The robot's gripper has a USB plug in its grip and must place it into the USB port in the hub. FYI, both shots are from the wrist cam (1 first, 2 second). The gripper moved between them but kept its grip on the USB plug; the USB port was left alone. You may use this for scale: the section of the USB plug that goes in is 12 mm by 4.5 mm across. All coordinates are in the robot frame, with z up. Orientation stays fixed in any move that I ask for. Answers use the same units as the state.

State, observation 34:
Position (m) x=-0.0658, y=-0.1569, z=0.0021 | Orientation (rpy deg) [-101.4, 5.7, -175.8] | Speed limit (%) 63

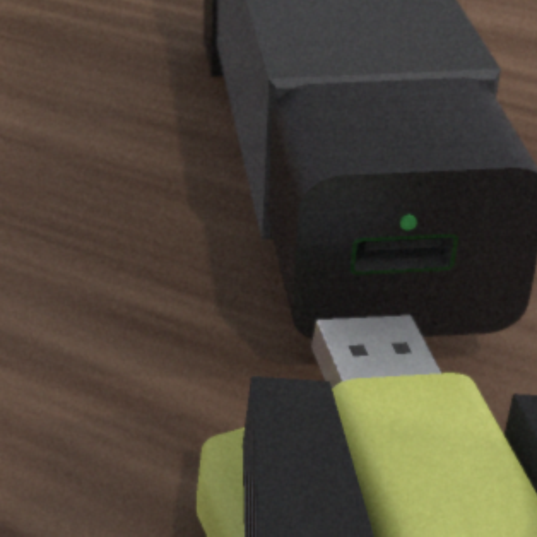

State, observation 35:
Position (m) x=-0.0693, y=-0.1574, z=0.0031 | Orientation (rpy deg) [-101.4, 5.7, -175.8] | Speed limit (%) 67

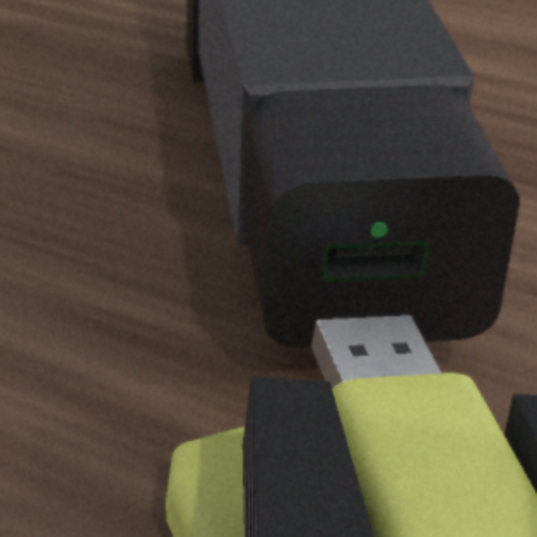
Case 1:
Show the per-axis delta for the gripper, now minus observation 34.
x=-0.0035, y=-0.0005, z=0.0010

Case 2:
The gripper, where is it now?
x=-0.0693, y=-0.1574, z=0.0031

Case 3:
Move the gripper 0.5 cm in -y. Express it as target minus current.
x=0.0000, y=-0.0050, z=0.0000

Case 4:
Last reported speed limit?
67%
